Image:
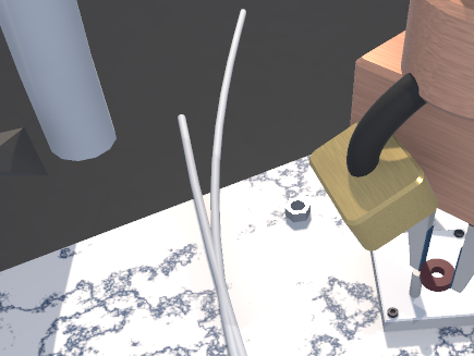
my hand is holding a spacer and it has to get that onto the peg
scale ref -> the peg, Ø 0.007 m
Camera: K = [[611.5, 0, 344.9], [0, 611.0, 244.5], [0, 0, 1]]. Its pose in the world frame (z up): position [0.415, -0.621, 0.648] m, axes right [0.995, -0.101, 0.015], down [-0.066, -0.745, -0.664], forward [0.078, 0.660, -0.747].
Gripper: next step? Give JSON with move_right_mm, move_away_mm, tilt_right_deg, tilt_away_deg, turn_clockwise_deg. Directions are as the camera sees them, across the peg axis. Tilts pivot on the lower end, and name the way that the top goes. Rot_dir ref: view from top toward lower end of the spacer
{"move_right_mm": -11.1, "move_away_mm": 17.1, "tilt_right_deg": 2, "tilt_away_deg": 2, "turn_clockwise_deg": 0}

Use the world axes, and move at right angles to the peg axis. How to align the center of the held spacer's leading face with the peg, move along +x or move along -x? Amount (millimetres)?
5.0 mm -x

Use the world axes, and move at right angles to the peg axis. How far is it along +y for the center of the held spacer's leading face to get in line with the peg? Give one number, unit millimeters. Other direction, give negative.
19.8

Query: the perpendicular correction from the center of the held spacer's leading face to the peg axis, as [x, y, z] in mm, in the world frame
[-5.0, 19.8, 0.0]

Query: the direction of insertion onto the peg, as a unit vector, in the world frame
[0.00, 0.00, -1.00]

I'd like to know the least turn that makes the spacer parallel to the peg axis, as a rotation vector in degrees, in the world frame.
[-2, 2, 0]

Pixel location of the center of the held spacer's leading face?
(436, 278)

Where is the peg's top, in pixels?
(418, 271)

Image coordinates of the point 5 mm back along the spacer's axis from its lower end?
(437, 272)

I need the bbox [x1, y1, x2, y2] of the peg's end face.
[412, 266, 424, 276]

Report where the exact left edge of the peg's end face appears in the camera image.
(412, 270)

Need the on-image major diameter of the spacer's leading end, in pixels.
35

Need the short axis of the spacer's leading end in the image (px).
27

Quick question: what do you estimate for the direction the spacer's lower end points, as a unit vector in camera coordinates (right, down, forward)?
[0.03, 0.64, 0.77]

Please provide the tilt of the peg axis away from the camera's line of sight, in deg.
40

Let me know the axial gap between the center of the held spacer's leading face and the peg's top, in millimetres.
17.9

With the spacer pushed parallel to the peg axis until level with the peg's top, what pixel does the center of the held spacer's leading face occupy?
(432, 297)

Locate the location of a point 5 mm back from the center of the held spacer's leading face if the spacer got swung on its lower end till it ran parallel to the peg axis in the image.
(438, 272)
